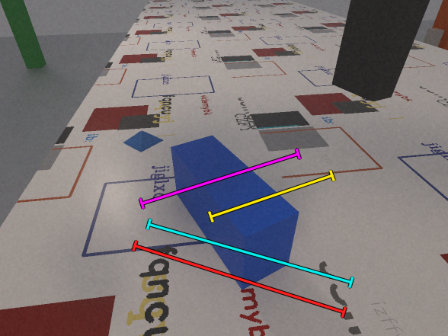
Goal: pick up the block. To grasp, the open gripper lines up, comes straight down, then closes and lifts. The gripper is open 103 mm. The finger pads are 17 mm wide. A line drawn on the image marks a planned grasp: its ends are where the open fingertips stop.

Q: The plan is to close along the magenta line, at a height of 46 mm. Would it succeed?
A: No
